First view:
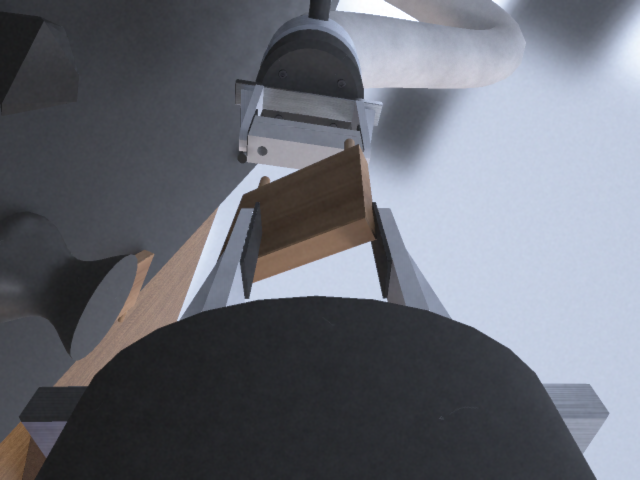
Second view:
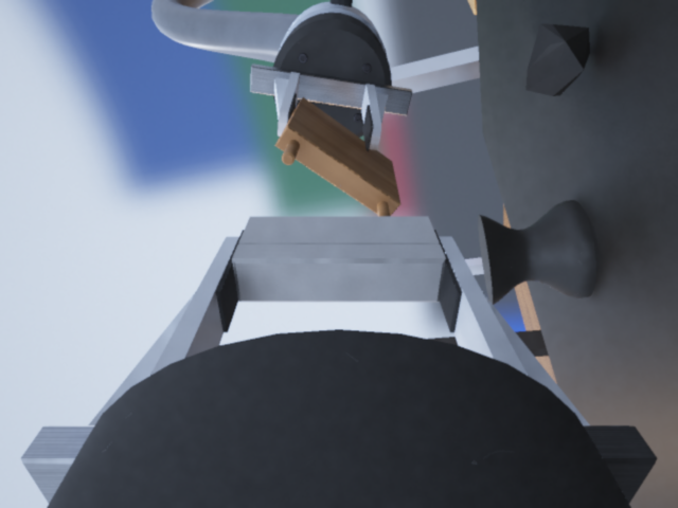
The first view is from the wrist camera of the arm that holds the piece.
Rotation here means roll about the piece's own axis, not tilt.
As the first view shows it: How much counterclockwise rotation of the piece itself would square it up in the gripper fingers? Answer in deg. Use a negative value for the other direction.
-27

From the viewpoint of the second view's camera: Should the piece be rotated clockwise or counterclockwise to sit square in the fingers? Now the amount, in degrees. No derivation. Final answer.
27° counterclockwise

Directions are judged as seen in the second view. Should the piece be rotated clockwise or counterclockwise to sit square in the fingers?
Counterclockwise
